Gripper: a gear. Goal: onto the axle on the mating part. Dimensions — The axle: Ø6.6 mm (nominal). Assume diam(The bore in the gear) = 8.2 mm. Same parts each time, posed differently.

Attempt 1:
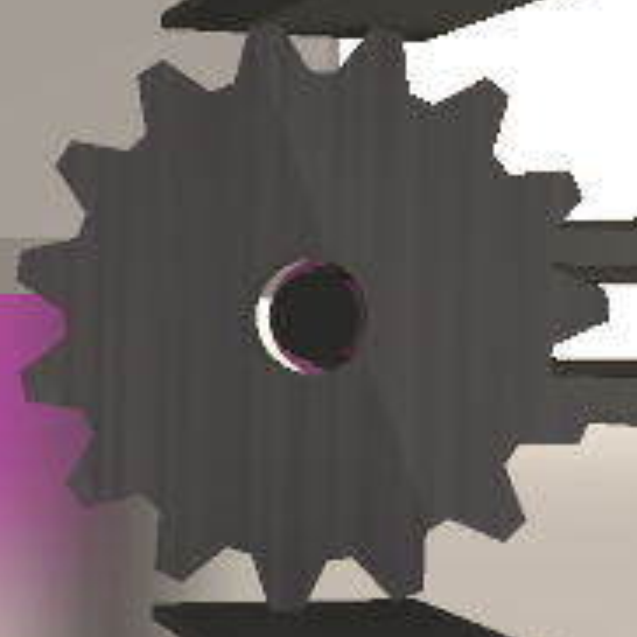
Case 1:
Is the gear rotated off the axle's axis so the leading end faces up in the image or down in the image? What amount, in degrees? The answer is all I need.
0 degrees
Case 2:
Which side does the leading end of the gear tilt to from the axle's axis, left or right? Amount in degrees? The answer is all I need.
0 degrees
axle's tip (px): (314, 316)

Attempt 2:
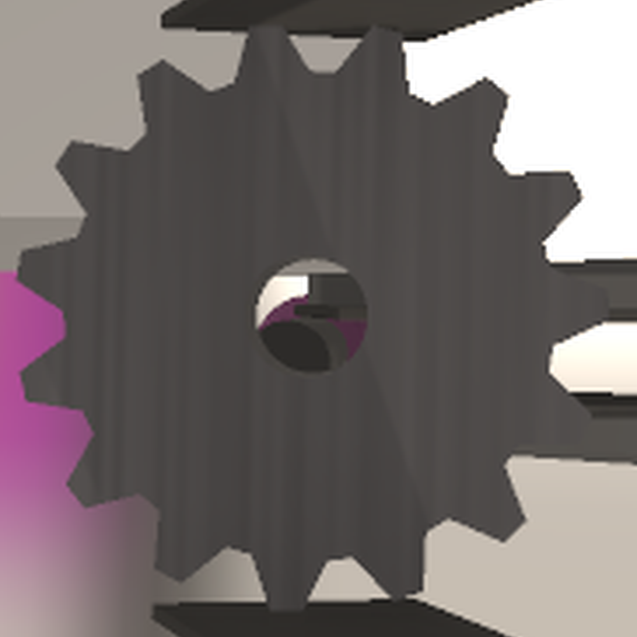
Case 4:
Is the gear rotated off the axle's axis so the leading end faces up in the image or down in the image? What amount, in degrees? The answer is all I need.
1 degree down
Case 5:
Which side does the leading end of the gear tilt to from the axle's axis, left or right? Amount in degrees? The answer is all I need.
1 degree left
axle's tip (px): (287, 364)

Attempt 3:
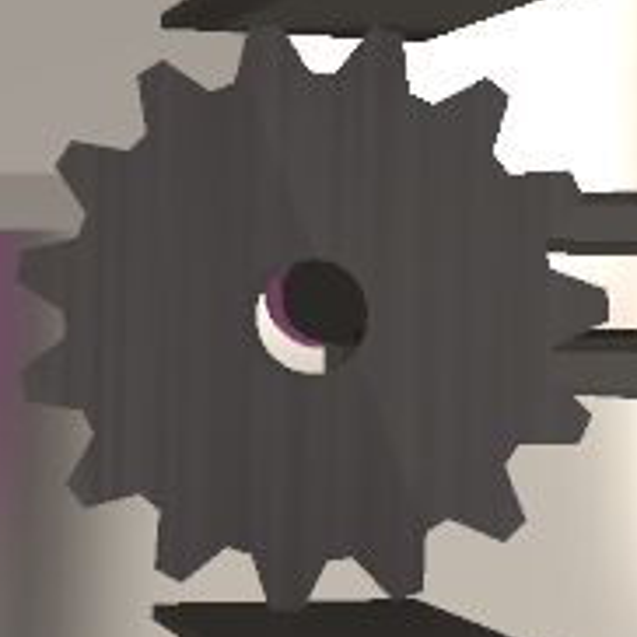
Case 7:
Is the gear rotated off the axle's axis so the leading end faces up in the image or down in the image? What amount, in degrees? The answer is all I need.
2 degrees down
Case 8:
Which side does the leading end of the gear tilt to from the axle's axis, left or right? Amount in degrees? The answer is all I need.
3 degrees right
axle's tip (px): (326, 296)

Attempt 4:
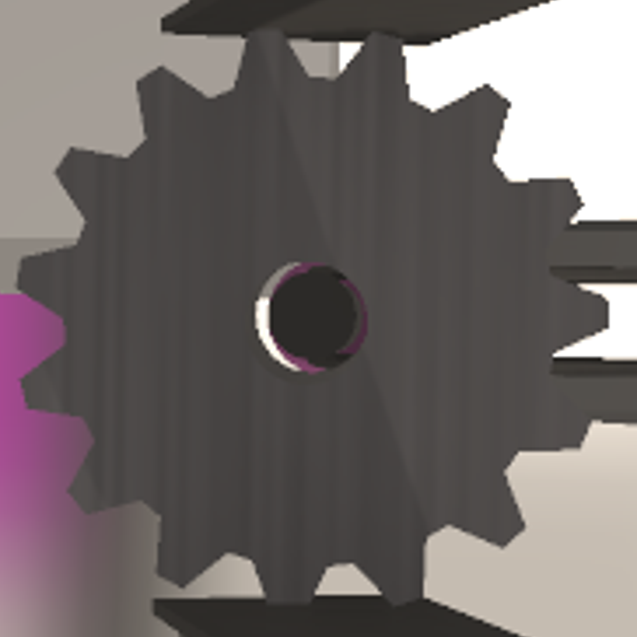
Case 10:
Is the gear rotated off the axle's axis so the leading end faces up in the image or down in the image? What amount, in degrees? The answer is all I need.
3 degrees up
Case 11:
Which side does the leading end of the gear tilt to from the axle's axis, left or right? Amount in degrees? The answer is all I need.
0 degrees
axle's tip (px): (312, 315)
